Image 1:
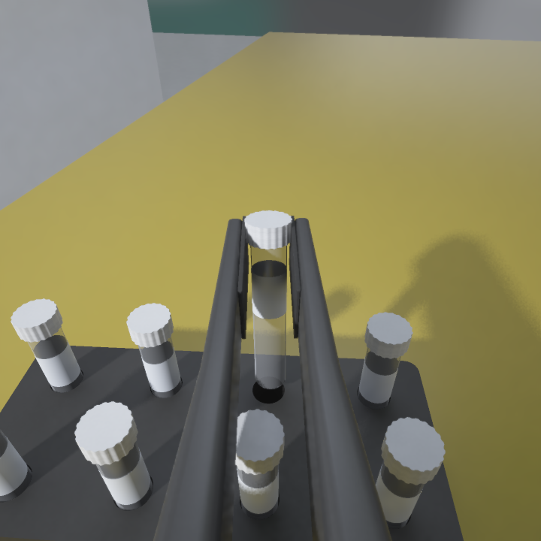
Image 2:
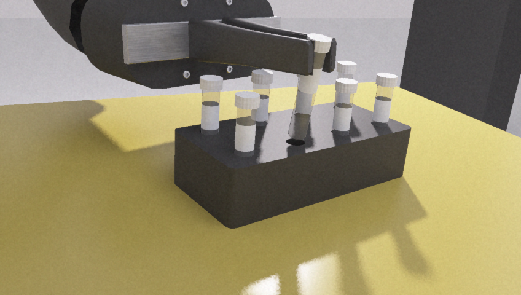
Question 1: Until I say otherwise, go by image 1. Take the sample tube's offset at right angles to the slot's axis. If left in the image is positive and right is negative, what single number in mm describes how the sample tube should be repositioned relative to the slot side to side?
+0.7 mm
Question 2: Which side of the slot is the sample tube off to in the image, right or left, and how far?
Right, 0.7 mm
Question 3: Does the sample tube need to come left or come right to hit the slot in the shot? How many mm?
Left, 0.7 mm
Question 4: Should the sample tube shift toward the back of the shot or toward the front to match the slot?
Toward the front
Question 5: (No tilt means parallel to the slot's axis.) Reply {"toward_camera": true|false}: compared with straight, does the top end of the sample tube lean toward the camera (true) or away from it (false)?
{"toward_camera": false}
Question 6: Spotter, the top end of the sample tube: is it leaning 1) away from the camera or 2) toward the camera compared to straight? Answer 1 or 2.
1
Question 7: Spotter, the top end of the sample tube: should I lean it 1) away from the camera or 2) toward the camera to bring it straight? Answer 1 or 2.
2
